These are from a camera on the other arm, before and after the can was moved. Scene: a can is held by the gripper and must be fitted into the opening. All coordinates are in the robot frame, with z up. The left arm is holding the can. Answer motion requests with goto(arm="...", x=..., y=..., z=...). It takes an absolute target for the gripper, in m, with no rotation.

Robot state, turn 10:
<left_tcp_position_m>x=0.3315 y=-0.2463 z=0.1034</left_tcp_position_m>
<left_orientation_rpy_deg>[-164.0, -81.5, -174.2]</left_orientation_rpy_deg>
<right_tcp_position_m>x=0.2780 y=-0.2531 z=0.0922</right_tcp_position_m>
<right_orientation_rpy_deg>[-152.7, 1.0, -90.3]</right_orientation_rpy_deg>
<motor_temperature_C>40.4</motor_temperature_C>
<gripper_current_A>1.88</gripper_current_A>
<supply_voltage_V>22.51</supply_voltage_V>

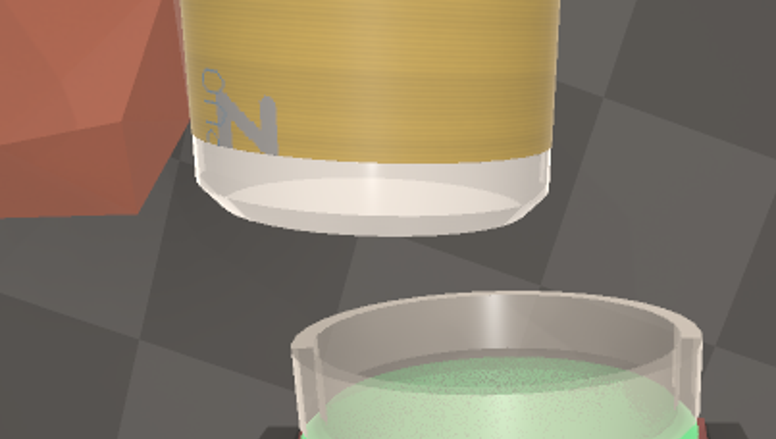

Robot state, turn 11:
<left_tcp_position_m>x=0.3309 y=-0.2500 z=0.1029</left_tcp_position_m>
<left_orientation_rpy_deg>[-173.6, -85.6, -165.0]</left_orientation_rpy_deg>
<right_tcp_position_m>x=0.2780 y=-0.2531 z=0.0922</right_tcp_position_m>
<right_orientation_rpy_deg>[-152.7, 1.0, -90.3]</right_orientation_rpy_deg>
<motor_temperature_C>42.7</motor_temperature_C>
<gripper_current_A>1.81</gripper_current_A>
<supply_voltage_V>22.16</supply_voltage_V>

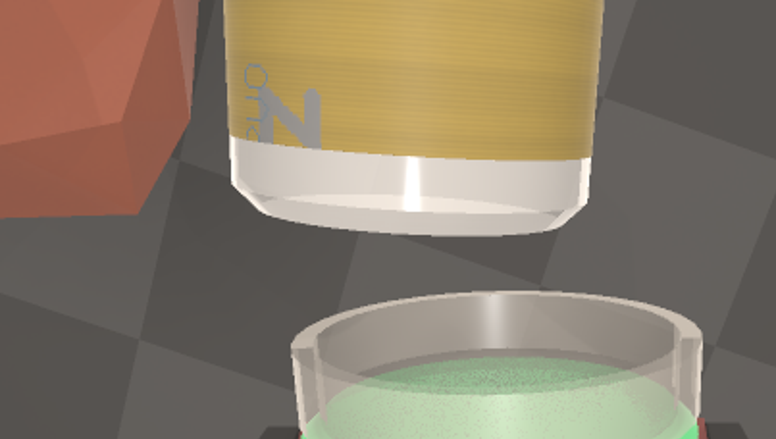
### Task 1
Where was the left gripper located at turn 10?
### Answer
x=0.3315 y=-0.2463 z=0.1034
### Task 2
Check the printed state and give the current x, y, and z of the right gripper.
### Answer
x=0.2780 y=-0.2531 z=0.0922
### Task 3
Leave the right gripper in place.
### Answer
goto(arm="right", x=0.2780, y=-0.2531, z=0.0922)
